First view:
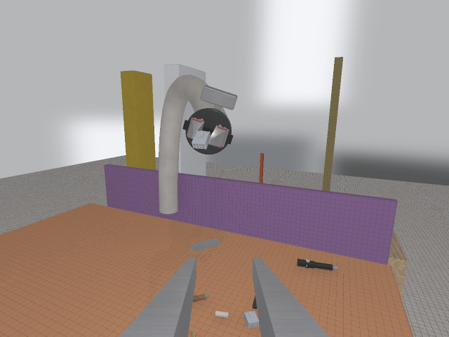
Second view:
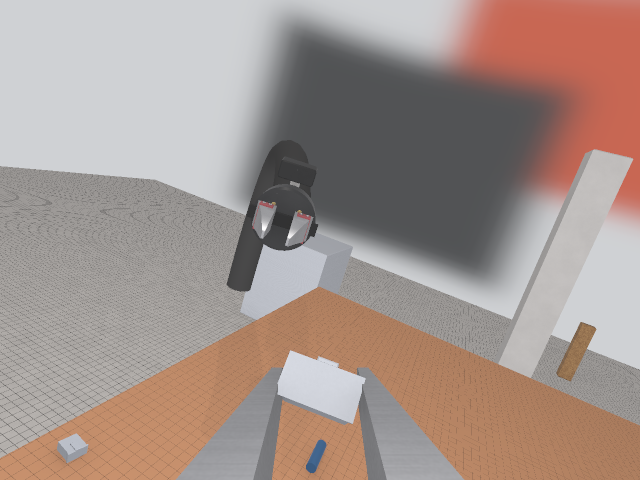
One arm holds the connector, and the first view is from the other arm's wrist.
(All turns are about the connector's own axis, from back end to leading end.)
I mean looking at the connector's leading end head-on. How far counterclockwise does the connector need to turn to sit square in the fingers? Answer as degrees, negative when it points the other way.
-19.7
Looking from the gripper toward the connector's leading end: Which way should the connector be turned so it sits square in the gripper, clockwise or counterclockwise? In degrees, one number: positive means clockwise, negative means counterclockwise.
-19.7
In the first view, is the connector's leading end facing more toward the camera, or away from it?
Toward
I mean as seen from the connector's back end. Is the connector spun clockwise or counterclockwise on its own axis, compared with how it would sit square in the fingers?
Clockwise
